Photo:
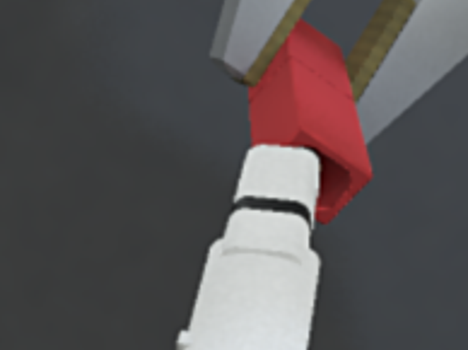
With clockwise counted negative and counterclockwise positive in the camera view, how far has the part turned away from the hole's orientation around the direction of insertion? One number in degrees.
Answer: +37°
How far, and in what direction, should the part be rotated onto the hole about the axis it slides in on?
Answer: 37 degrees clockwise
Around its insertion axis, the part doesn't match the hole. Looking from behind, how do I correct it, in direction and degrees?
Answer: Clockwise by 37°
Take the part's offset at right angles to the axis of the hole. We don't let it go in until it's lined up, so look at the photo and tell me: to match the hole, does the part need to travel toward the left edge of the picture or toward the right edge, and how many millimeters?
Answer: Toward the right edge, 3 mm
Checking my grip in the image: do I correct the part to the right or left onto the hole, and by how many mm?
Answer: Right, 3 mm
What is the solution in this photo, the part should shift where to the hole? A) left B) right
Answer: B
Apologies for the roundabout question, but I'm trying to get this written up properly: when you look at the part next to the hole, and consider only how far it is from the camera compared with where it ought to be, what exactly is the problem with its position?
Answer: It's too close to the camera
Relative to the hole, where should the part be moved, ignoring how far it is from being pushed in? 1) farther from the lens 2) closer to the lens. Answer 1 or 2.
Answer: 1
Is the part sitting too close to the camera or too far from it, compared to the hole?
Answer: Too close
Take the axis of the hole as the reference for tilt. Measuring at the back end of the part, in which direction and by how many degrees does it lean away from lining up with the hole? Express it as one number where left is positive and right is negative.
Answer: +9°
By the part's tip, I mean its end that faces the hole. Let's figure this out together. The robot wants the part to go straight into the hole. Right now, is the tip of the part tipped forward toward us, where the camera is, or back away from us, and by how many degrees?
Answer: Back away from us, 4 degrees.
